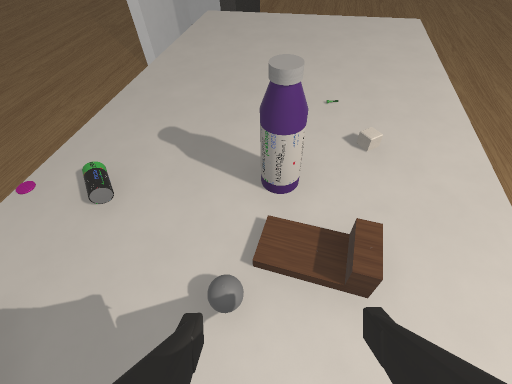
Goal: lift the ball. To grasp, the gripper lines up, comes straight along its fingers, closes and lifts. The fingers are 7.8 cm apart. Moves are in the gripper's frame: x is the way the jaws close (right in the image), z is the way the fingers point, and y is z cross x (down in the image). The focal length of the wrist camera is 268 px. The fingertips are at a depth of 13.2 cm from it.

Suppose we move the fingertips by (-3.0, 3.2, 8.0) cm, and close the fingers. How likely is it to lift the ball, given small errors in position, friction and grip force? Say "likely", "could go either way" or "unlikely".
unlikely
